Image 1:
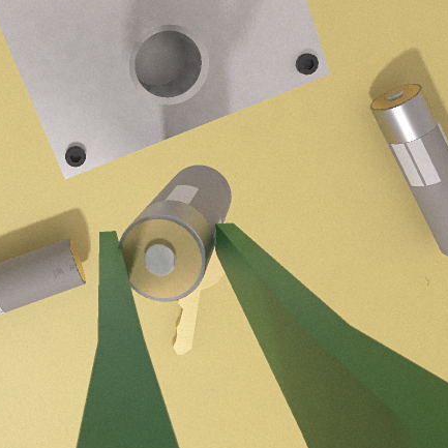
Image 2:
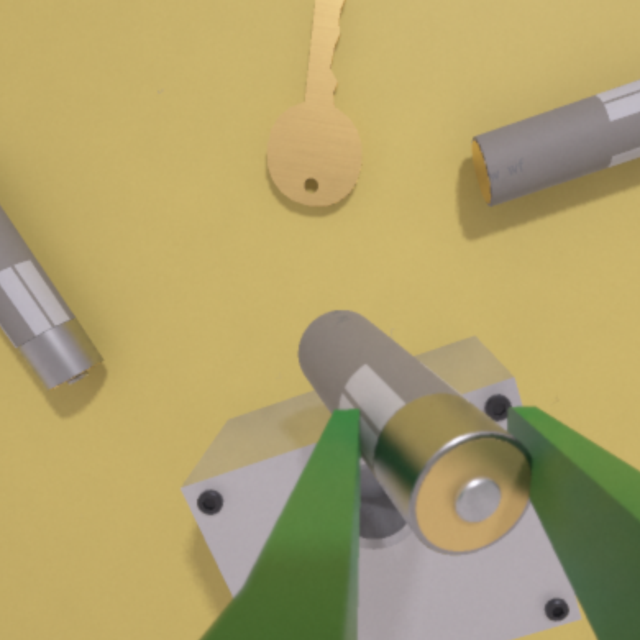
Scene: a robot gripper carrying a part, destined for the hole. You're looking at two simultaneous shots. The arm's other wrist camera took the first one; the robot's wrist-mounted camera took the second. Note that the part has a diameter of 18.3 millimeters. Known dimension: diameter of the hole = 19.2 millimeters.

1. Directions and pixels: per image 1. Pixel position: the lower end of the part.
[199, 195]

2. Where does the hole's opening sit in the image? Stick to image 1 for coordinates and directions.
[169, 65]

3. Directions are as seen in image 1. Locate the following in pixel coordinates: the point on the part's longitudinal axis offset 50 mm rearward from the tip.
[172, 239]

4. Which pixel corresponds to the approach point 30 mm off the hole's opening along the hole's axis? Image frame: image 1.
[188, 79]

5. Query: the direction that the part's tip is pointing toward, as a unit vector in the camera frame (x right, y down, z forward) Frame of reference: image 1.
[0.30, -0.13, 0.94]

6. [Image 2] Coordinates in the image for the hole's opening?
[374, 507]

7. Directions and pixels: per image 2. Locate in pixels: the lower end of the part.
[339, 351]

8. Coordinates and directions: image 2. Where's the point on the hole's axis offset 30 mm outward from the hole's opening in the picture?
[376, 572]

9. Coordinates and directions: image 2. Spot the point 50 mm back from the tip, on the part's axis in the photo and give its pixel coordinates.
[429, 448]

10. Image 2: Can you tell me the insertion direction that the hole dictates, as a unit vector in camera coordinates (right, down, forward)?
[-0.02, -0.33, 0.94]

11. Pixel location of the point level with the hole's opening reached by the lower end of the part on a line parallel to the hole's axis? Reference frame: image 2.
[339, 348]

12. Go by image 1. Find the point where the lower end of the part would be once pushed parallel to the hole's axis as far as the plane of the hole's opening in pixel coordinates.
[197, 192]

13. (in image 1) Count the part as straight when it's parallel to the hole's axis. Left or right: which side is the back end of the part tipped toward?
Left

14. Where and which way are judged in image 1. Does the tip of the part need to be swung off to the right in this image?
No.

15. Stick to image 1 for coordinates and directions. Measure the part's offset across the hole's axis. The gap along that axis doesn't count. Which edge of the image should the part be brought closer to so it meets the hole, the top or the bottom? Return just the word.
top

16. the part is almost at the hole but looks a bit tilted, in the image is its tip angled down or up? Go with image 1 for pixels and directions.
its tip is angled down.

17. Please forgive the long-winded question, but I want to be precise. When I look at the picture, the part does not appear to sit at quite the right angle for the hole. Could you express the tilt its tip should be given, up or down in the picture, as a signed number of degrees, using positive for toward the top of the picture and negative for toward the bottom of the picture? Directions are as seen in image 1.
+5°

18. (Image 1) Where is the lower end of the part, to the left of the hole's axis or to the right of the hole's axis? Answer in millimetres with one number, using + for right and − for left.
9.8

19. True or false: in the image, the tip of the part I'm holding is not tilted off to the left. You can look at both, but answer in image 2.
False

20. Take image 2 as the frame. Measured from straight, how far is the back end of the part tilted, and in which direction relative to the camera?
6°, away from the camera
